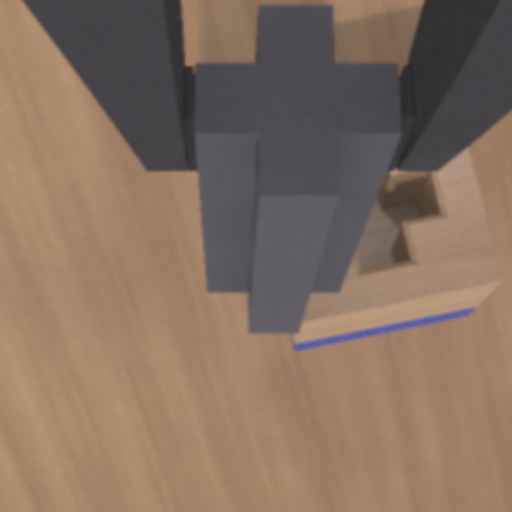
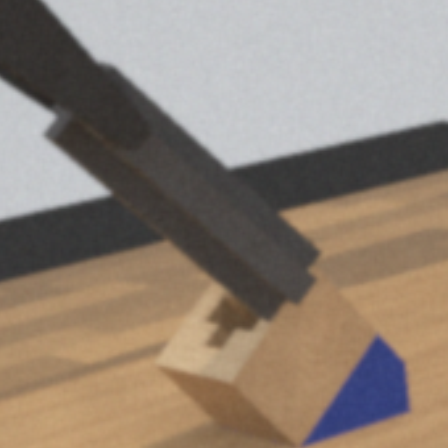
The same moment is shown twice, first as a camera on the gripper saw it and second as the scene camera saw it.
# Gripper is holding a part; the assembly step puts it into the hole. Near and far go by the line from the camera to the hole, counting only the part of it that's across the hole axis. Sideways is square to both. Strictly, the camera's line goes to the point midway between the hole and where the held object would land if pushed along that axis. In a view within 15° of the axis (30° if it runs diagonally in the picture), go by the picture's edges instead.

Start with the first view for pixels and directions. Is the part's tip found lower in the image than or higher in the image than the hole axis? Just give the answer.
Lower
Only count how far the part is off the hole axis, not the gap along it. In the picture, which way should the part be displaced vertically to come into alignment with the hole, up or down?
Up
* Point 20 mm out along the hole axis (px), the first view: (379, 174)
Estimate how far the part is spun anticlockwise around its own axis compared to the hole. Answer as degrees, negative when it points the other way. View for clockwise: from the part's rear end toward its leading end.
-11
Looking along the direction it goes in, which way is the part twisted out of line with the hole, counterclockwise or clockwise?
It's twisted 11° clockwise out of line.
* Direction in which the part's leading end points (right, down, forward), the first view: [0.00, 0.29, 0.96]
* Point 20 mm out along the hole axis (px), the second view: (190, 266)
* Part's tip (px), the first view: (272, 268)
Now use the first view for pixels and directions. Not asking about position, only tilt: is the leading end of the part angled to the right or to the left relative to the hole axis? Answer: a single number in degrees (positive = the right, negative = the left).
-4
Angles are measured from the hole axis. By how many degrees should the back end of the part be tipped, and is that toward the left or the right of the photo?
4°, toward the left.
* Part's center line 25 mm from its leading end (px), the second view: (225, 228)
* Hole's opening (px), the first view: (372, 202)
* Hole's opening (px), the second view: (235, 311)
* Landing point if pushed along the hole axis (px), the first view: (273, 272)
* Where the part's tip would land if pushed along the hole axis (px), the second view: (297, 293)
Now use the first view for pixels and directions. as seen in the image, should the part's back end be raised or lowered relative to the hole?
it should be lowered.
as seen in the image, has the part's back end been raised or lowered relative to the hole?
it's been raised.
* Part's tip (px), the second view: (288, 283)
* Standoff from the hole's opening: 4.2 mm
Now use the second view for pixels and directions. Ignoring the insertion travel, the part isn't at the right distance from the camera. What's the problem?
It's too close to the camera.
